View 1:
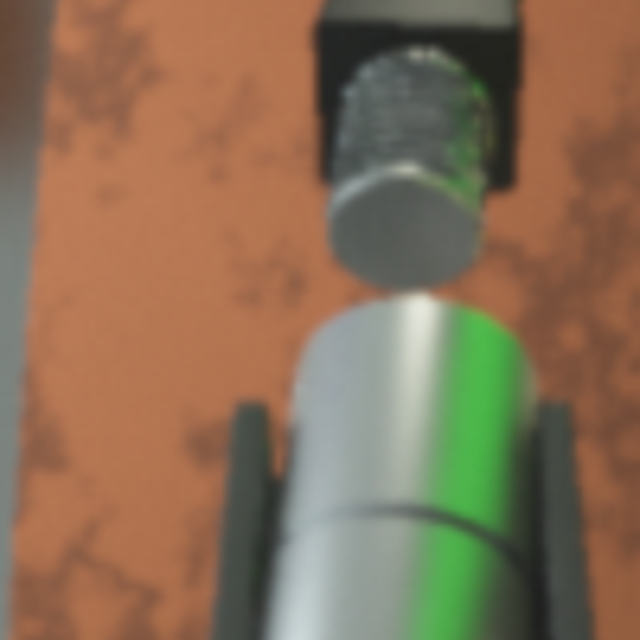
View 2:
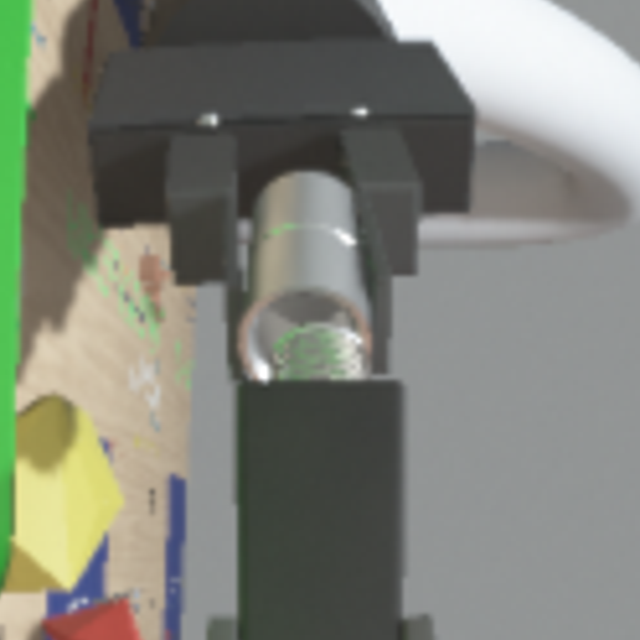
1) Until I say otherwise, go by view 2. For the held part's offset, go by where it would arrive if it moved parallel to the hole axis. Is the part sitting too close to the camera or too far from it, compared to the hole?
Too close
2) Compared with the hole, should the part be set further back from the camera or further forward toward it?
Further back
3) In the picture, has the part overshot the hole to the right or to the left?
It has overshot to the right.
